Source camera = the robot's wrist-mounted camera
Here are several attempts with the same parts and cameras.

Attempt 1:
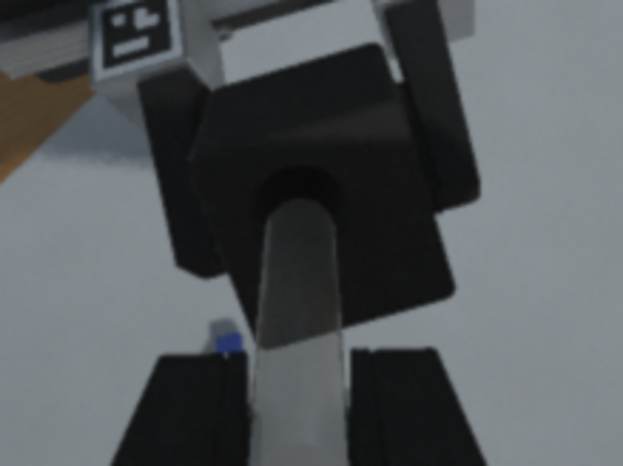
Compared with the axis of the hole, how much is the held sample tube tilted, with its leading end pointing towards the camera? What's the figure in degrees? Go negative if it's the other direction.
0.0

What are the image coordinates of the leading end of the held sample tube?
[300, 226]

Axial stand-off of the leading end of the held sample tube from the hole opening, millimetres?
4 mm

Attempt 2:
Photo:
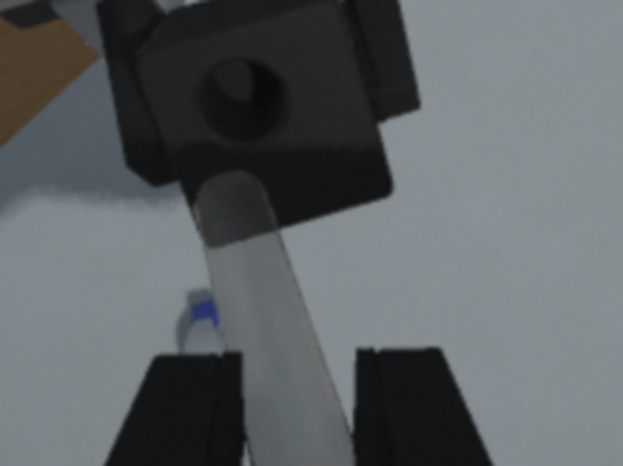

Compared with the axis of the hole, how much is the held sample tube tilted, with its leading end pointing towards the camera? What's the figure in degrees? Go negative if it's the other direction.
+9.2

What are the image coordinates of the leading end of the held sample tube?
[228, 195]

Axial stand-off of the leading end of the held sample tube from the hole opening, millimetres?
13 mm

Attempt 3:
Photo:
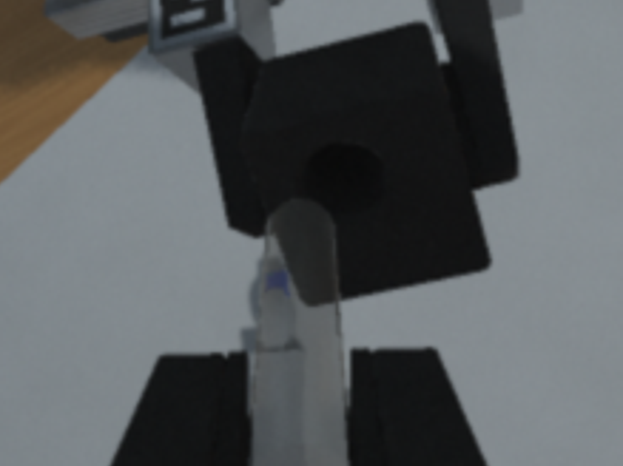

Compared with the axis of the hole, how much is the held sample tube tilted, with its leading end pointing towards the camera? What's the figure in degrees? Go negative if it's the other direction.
-5.4

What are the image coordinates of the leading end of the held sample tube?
[300, 226]

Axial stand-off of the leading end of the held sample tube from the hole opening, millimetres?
9 mm

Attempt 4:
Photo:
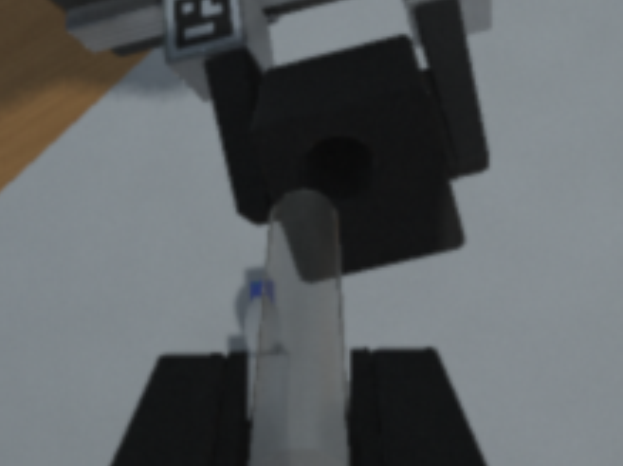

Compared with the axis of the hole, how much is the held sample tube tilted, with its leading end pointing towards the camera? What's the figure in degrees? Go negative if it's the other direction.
+0.3

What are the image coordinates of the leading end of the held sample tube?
[303, 215]

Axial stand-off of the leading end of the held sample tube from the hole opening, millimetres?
24 mm

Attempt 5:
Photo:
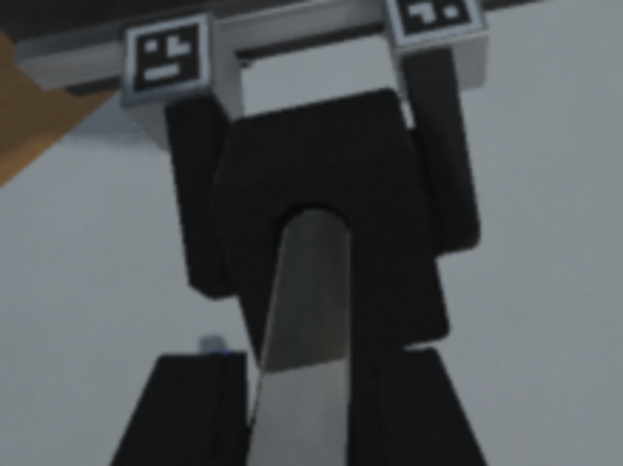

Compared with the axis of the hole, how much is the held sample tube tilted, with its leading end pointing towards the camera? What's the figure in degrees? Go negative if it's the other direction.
-1.7

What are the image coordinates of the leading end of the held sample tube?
[316, 237]

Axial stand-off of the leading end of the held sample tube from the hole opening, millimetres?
8 mm
